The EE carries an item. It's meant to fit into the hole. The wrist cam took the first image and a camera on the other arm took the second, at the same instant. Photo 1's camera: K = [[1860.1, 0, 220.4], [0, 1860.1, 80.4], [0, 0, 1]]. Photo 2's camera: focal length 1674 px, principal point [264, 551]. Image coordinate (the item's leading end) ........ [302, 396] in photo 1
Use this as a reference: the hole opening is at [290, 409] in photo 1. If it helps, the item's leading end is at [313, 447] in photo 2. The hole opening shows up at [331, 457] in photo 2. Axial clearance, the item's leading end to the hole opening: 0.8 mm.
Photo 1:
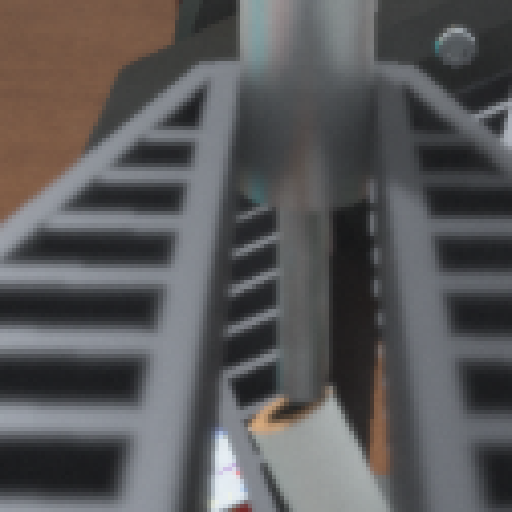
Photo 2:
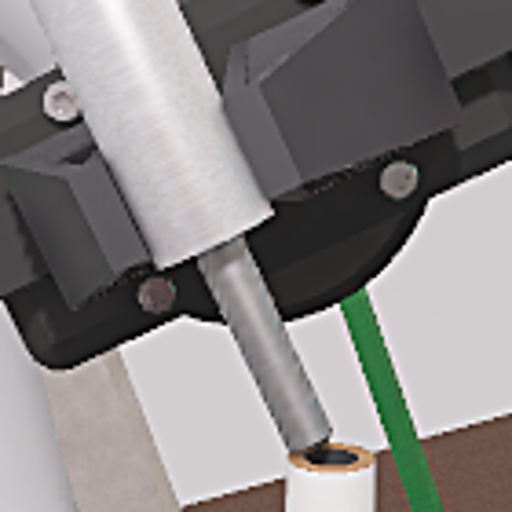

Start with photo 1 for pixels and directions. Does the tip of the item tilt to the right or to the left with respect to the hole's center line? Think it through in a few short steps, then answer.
Tip at [302, 396]
30 mm back along its center line: [306, 35]
If it were straight, that would be at [138, 58]
The difference has a component of 157.8 px to the right
At about 13.22 px/mm, that's 157.8 / 13.22 = 11.9 mm
Its tail end leans asin(11.9 / 30) = 23° that way, so its tip points to the left
Answer: Left
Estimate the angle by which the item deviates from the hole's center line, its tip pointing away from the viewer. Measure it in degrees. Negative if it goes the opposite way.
13
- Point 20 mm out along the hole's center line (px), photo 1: [182, 187]
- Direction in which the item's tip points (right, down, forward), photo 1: [0.00, 0.95, 0.32]
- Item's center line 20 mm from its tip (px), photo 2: [204, 217]
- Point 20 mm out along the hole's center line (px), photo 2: [336, 207]
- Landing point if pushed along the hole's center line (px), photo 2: [313, 456]
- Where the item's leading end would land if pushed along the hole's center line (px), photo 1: [306, 404]
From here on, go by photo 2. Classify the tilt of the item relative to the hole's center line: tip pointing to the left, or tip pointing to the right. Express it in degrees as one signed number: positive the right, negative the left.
26
